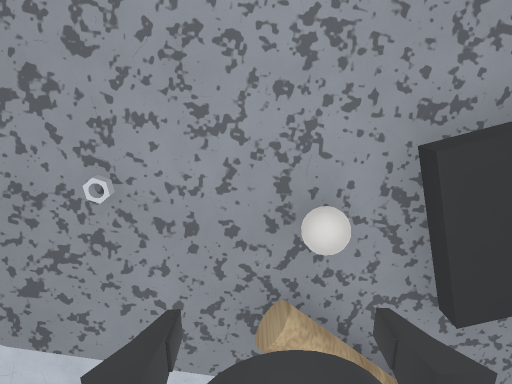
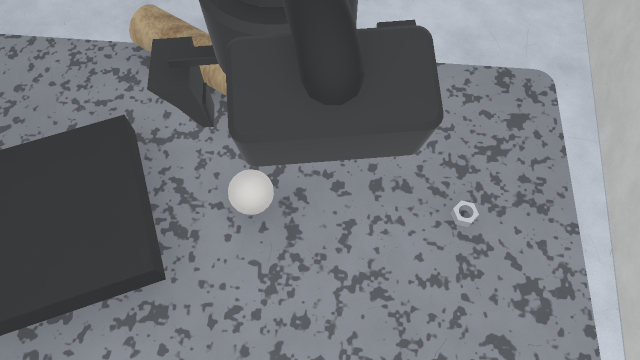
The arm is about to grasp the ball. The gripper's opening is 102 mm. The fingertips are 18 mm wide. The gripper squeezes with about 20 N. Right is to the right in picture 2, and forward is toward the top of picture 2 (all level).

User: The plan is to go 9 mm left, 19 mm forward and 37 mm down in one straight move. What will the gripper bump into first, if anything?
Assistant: Nothing
